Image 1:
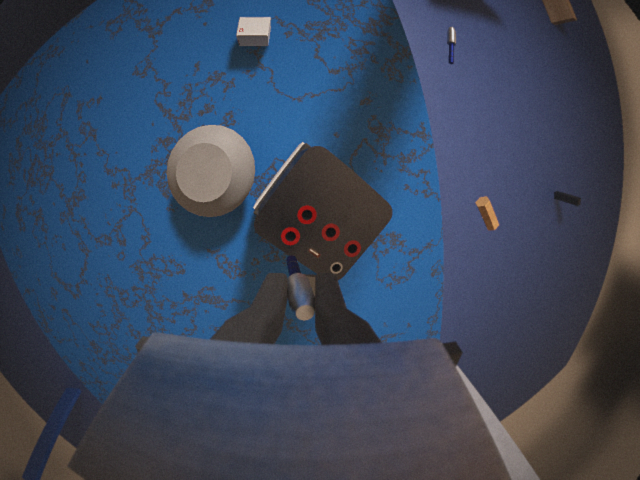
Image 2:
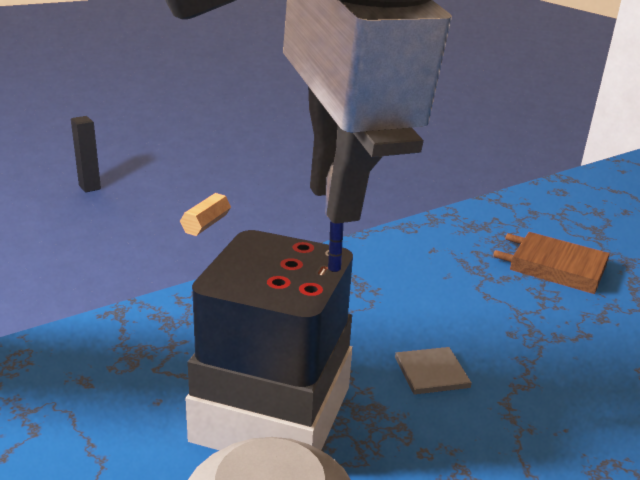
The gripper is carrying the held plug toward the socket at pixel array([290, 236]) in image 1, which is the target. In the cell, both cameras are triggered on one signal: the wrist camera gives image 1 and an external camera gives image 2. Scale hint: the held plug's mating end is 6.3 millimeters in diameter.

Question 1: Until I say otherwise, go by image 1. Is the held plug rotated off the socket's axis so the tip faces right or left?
left

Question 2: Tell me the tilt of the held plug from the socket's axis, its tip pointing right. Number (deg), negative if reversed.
-2

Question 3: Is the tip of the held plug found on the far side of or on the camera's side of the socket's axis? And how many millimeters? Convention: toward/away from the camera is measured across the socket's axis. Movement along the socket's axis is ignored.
far side, 11.4 mm

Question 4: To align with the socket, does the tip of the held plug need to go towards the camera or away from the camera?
towards
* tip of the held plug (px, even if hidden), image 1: [291, 259]
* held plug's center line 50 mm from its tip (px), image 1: [303, 306]
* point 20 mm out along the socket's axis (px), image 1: [292, 247]
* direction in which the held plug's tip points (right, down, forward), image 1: [-0.18, -0.35, 0.92]
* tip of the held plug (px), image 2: [334, 269]
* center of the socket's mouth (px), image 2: [310, 289]
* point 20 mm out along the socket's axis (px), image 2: [312, 253]
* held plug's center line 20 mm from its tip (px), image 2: [336, 232]
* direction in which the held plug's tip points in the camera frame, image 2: [-0.04, 0.88, 0.46]
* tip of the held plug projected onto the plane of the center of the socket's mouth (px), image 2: [333, 286]
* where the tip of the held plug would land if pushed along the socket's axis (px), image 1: [290, 253]

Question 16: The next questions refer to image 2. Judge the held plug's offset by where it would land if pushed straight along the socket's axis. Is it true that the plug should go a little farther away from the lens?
No

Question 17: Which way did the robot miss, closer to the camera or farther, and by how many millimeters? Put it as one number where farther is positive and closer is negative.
+4.1 mm

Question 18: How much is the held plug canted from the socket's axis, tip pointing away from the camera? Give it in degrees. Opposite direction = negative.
-2
